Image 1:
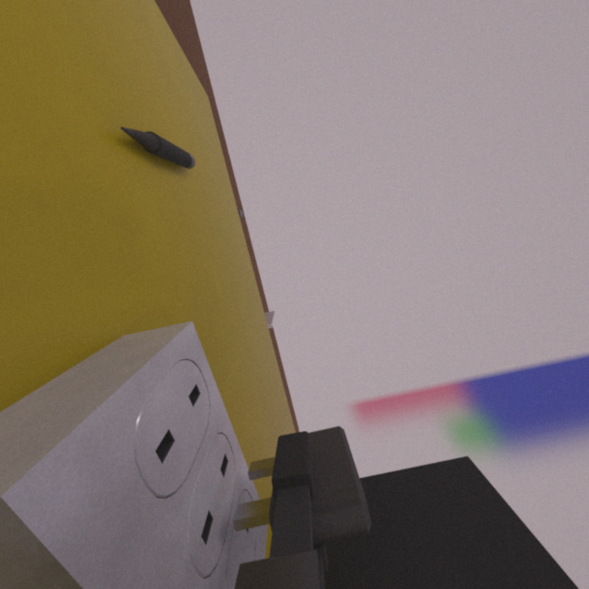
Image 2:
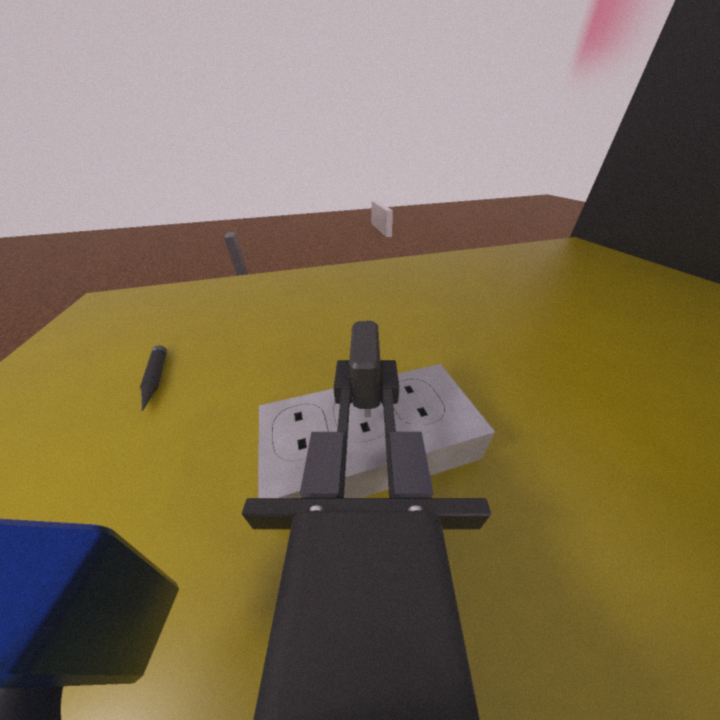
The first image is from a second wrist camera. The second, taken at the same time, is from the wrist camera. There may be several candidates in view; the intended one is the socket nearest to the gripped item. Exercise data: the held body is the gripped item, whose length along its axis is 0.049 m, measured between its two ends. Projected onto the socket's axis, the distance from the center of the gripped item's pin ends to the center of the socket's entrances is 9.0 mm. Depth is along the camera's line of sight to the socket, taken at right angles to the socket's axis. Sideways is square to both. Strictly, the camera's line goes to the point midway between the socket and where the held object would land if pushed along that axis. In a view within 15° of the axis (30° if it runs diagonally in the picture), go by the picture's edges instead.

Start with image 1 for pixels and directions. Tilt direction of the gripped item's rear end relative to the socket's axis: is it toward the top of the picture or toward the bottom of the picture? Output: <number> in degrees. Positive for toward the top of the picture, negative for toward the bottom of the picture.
1
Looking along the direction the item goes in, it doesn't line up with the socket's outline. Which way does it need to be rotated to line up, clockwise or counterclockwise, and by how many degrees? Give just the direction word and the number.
counterclockwise 17
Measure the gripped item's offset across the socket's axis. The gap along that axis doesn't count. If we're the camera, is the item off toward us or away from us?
away from us
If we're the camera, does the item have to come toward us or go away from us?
toward us
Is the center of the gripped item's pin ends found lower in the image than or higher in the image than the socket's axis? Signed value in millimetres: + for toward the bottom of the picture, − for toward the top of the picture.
1.5
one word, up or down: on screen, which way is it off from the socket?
down
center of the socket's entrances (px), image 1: [216, 492]
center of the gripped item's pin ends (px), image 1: [243, 491]
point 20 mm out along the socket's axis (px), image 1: [264, 482]
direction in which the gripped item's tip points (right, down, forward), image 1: [-0.98, 0.22, 0.01]
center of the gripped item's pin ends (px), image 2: [367, 400]
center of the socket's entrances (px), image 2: [360, 414]
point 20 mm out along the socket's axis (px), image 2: [359, 393]
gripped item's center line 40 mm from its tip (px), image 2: [365, 353]
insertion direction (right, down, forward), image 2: [0.02, 0.76, 0.65]
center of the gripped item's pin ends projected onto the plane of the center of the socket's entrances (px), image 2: [368, 409]
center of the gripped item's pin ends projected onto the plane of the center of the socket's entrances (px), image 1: [223, 495]
